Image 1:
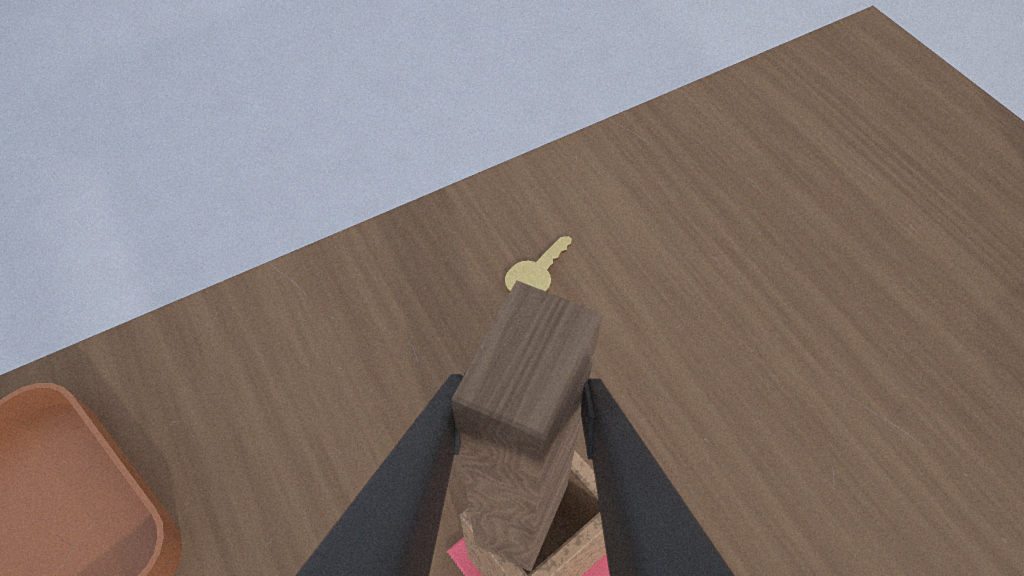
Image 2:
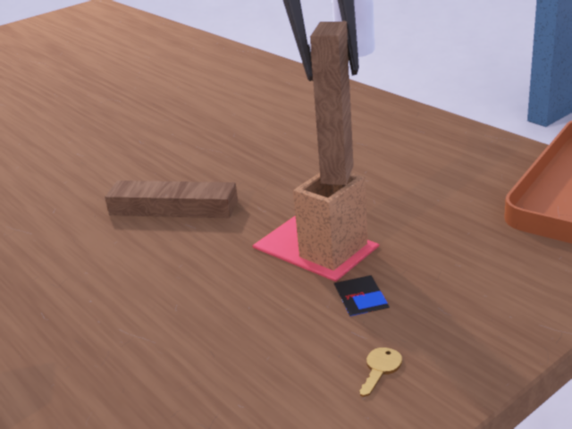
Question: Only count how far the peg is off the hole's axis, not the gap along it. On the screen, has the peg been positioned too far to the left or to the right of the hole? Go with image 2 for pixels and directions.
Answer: It has been positioned too far to the right.
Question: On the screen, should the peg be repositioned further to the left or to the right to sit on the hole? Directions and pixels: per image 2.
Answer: It should be repositioned further to the left.
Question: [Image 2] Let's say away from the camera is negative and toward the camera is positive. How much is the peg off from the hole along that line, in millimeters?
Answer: -4.0 mm
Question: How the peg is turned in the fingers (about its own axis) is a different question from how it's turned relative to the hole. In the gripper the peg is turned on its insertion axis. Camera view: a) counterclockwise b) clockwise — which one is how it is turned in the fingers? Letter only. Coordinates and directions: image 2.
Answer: b
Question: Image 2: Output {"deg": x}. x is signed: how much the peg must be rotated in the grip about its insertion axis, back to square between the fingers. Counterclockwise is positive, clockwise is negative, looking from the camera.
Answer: {"deg": 23}
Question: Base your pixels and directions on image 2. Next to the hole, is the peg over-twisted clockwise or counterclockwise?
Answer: counterclockwise
